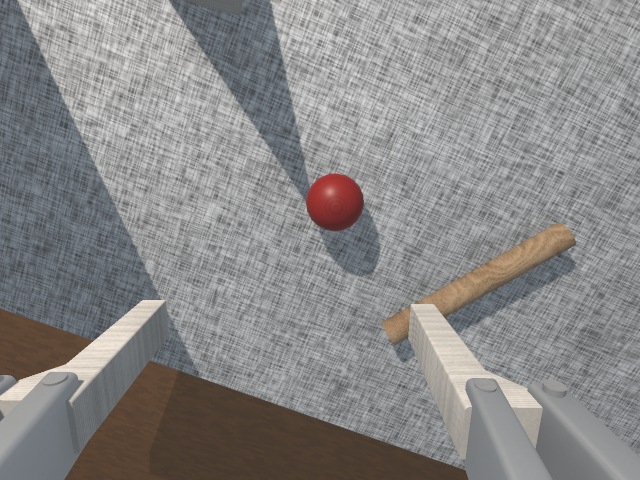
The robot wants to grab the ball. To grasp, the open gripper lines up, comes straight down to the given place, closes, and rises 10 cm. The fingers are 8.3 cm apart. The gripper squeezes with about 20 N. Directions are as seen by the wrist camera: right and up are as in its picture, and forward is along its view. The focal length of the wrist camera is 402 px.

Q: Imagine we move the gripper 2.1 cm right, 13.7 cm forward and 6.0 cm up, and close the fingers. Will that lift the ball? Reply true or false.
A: true

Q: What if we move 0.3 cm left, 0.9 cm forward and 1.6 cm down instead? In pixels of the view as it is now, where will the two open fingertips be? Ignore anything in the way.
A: (167, 357) and (394, 360)

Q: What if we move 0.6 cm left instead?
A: (150, 318) and (392, 322)
